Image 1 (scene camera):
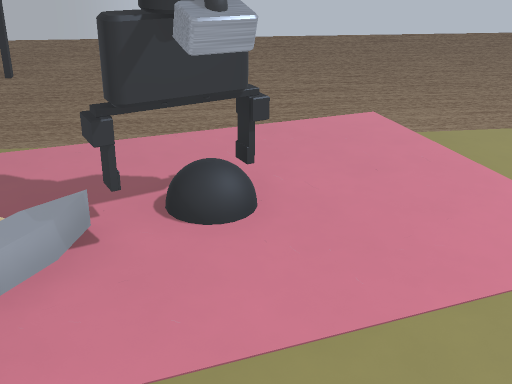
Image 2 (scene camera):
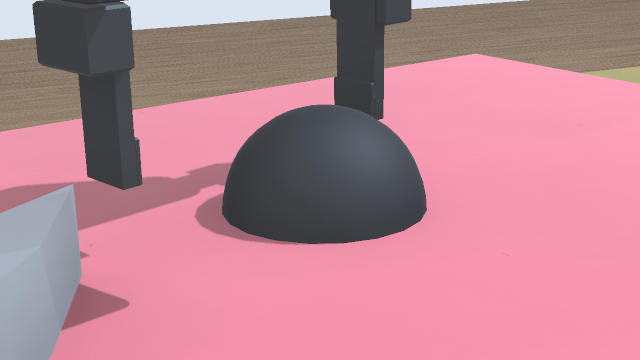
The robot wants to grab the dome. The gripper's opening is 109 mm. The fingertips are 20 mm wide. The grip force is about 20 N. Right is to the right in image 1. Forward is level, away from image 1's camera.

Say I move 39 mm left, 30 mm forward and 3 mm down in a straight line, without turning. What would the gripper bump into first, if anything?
Nothing
